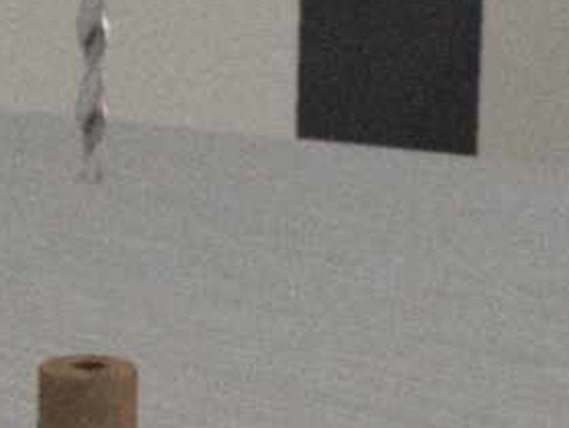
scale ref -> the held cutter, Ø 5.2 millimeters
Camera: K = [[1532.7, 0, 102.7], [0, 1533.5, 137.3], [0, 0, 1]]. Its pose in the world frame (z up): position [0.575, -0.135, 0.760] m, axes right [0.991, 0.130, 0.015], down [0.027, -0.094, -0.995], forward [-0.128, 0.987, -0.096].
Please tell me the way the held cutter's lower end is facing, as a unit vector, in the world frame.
[0.00, 0.00, -1.00]

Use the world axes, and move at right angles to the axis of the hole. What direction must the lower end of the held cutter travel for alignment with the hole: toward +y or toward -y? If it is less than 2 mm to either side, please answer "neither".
neither

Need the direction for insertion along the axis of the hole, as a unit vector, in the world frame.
[0.00, 0.00, -1.00]

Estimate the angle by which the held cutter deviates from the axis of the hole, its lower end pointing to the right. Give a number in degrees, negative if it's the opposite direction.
0.0
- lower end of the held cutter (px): (90, 183)
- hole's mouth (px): (88, 365)
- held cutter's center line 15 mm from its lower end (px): (92, 87)
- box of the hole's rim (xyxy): [70, 361, 105, 370]
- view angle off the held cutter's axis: 82.8°
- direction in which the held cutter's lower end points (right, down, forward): [-0.02, 1.00, 0.10]
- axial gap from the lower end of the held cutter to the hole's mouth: 29.4 mm
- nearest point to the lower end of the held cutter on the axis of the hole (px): (90, 182)
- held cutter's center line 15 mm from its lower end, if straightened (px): (92, 87)
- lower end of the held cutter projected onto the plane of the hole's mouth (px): (88, 366)
